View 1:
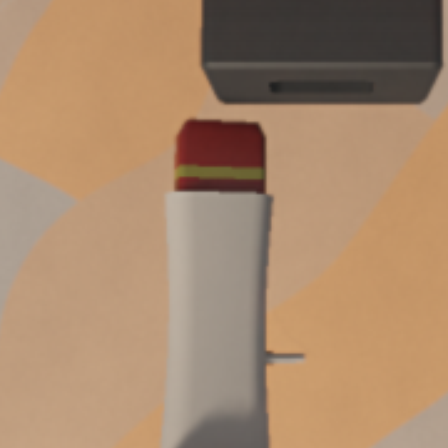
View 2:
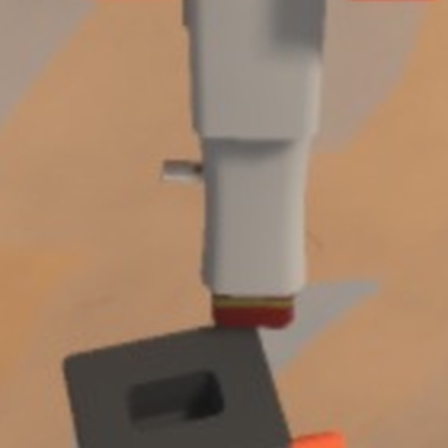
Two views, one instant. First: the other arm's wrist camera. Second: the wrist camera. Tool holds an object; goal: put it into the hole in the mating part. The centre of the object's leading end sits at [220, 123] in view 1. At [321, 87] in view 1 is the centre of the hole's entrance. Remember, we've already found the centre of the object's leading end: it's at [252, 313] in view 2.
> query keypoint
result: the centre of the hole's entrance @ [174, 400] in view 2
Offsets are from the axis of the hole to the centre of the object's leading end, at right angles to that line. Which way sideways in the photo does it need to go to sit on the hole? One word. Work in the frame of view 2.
left
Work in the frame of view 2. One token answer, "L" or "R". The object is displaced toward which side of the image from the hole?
R
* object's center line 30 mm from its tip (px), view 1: [215, 435]
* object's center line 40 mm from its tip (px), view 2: [256, 37]
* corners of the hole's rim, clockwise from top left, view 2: [122, 387], [214, 367], [227, 413], [133, 433]
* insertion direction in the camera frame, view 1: [0.00, -0.99, 0.15]
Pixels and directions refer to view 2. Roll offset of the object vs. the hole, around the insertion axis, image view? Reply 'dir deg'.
cw 15.6
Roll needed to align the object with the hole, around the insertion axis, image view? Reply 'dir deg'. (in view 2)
ccw 15.6
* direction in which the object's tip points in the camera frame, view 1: [0.00, -0.99, 0.15]
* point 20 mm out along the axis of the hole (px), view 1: [321, 305]
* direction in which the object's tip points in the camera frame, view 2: [-0.01, 0.60, 0.80]
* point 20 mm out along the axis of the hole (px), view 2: [166, 286]
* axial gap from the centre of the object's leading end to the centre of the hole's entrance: 2.1 mm
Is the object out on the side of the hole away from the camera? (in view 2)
Yes
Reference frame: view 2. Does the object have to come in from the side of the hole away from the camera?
Yes
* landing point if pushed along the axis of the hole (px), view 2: [252, 325]
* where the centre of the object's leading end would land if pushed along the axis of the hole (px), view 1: [221, 102]
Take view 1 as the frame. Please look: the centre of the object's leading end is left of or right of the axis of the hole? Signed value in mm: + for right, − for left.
-9.7
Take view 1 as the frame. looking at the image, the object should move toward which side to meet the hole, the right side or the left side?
the right side
